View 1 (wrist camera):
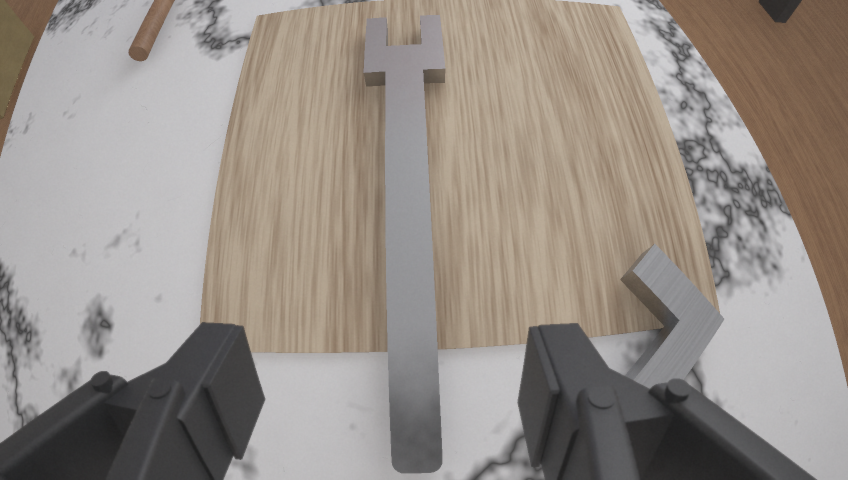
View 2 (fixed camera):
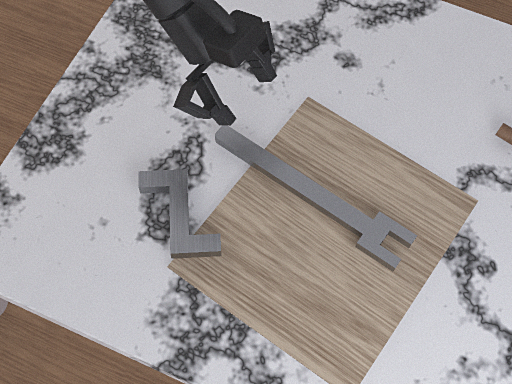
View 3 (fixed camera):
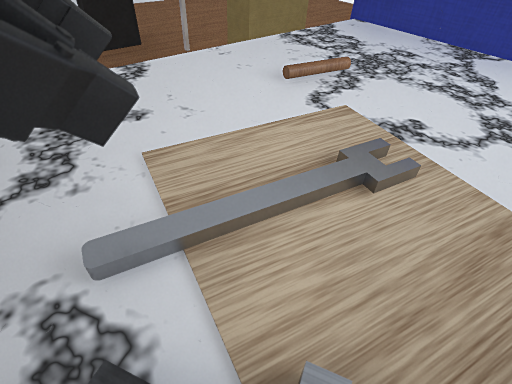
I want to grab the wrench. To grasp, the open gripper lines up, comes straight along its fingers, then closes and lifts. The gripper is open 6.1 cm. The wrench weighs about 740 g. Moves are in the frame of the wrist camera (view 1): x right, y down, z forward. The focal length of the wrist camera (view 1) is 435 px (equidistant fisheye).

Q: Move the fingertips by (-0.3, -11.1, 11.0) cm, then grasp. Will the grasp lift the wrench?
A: No

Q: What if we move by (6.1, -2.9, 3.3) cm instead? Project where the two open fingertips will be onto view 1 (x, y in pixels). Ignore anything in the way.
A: (497, 241) and (677, 238)

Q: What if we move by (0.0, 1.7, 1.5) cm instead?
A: (280, 408) and (507, 411)
